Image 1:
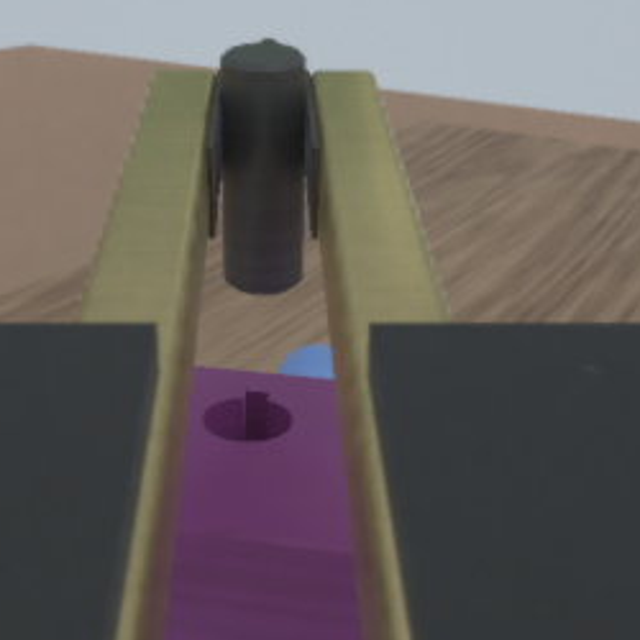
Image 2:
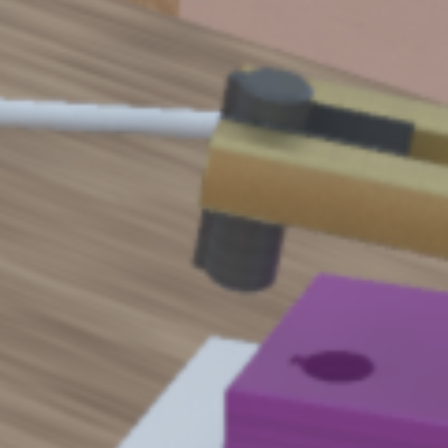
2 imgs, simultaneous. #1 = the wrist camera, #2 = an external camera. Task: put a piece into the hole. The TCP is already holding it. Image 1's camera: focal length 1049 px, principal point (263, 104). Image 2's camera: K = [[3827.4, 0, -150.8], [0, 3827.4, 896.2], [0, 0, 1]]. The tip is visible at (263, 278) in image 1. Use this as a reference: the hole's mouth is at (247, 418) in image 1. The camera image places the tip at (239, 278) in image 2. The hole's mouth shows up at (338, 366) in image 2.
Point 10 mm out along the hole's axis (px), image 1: (249, 328)
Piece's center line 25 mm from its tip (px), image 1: (263, 70)
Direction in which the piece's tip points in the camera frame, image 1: [0.00, 0.94, 0.34]
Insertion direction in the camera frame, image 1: [-0.02, 0.98, 0.19]
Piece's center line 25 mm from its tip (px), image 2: (274, 96)
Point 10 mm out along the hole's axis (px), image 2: (342, 294)
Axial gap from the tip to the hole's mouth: 10.5 mm
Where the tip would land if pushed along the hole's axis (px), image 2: (236, 353)
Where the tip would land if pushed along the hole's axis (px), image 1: (261, 363)

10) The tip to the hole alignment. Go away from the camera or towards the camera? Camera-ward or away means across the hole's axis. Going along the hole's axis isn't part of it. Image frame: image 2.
Towards

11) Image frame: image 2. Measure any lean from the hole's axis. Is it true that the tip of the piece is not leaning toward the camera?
Yes

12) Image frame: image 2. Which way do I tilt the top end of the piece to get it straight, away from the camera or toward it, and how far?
Away from the camera, 2 degrees

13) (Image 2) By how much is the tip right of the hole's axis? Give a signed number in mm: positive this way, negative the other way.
-13.0

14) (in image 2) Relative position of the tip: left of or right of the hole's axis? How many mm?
Left, 13.0 mm

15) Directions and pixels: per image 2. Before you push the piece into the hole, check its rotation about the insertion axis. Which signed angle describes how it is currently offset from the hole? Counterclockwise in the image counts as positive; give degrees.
+4°

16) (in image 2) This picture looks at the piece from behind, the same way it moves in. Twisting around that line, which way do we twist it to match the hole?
Clockwise.

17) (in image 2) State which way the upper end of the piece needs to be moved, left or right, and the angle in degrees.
Left, 8 degrees

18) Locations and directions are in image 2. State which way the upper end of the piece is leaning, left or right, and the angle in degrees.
Right, 8 degrees

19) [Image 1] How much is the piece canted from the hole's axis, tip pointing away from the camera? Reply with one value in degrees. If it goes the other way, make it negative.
8
